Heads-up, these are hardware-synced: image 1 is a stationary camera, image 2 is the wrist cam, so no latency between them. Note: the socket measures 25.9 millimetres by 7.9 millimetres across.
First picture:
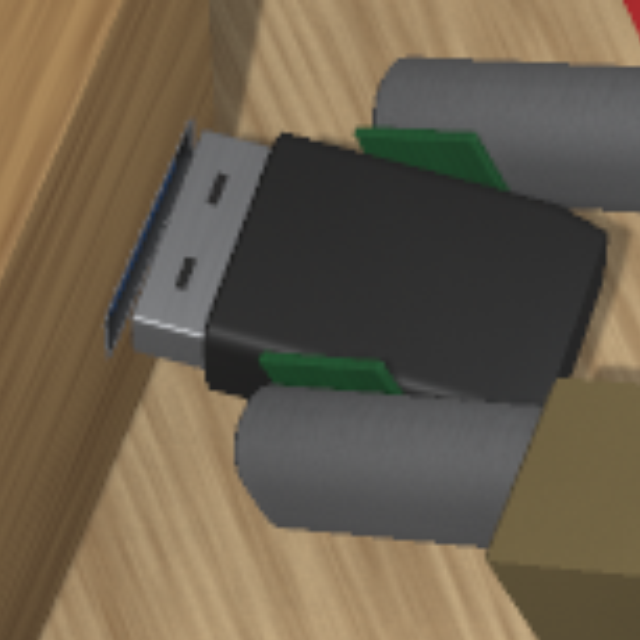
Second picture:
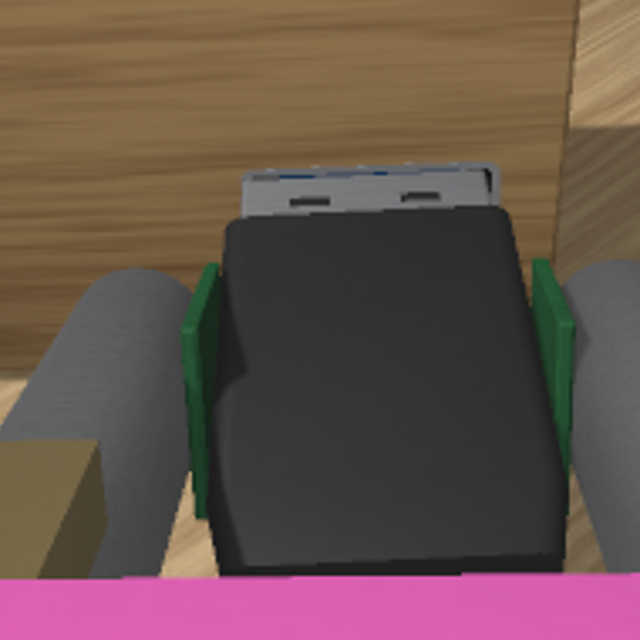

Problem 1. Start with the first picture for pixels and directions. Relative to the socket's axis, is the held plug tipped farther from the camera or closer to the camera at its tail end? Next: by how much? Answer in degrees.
1 deg farther
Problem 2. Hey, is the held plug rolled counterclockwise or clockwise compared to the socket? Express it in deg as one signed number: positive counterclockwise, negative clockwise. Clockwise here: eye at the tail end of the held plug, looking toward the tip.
-1
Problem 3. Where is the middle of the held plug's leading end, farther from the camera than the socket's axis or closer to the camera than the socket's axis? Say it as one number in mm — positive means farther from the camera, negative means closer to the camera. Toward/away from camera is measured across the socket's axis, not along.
-2.2
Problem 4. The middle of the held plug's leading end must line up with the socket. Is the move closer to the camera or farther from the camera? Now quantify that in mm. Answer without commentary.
2.2 mm farther
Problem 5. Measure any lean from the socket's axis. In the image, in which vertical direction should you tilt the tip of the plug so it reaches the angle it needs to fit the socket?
Up
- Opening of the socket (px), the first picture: [149, 237]
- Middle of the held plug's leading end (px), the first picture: [167, 239]
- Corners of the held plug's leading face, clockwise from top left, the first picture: [202, 127], [204, 162], [132, 352], [129, 318]
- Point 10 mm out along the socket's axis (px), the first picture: [235, 264]
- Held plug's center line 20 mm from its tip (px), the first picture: [342, 286]
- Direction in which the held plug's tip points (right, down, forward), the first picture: [-0.95, -0.28, 0.13]
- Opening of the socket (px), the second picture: [371, 200]
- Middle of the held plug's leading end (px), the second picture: [364, 200]
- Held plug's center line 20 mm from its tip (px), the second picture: [374, 341]
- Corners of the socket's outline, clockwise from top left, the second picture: [248, 176], [491, 168], [489, 223], [256, 231]
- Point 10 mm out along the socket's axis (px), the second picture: [372, 264]
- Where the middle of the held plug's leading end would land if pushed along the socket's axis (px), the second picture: [364, 185]
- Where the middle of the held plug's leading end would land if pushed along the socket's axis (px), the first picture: [146, 232]
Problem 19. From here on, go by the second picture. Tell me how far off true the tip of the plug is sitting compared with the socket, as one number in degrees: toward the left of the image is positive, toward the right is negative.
2°
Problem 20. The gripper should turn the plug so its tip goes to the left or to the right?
So the tip goes to the right.
